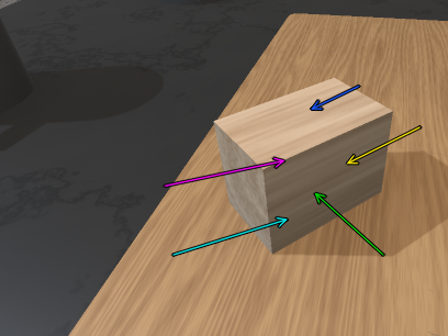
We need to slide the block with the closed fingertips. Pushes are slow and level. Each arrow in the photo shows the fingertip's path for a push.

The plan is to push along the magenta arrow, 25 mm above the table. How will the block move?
It slides along with almost no turn.
